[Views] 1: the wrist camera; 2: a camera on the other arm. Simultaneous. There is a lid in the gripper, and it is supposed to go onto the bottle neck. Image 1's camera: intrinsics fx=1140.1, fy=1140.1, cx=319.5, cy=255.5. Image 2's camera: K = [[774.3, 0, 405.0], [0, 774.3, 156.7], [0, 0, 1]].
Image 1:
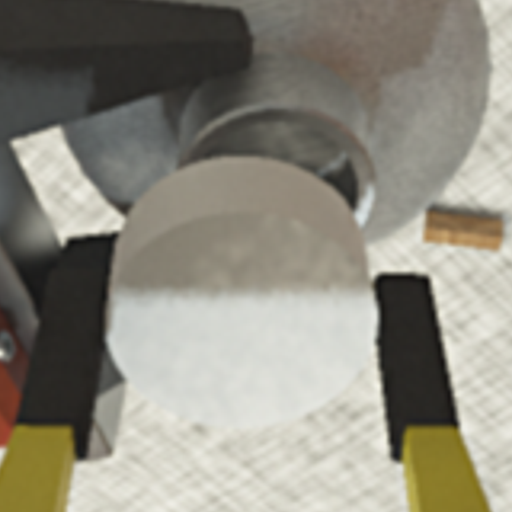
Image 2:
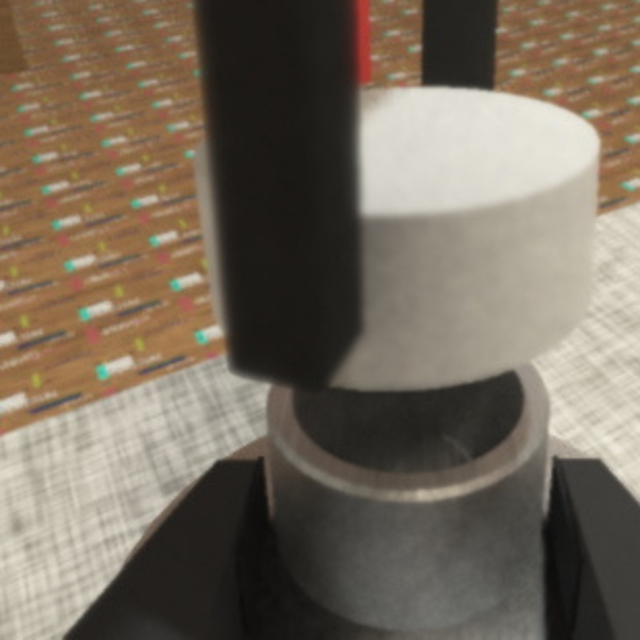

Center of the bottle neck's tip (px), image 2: x=408, y=389
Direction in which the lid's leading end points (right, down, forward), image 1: [-0.07, -0.56, 0.83]
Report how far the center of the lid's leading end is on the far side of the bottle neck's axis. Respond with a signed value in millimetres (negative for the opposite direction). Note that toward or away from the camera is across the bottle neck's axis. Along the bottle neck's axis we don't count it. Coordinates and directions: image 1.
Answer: 1.0
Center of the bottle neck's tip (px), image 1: x=276, y=194
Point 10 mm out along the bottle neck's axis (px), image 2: x=407, y=311
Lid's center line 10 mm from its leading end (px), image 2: x=398, y=183
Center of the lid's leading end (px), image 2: x=402, y=278
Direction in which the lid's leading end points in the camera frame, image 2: [0.03, 0.94, 0.33]
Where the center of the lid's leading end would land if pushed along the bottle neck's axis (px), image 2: x=403, y=421
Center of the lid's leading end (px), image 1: x=241, y=265
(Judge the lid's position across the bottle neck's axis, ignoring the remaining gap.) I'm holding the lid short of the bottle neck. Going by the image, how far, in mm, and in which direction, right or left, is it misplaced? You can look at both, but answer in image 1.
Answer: 5.3 mm, left
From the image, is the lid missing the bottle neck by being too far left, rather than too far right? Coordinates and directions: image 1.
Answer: Yes
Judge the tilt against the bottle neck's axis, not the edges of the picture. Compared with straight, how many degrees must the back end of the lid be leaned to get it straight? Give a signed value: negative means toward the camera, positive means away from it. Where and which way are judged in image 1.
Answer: +2°
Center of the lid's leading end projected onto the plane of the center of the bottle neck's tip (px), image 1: x=242, y=200
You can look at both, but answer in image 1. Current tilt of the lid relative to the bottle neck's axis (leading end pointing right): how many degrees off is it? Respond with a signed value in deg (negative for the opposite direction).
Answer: -1
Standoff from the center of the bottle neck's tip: 17.1 mm
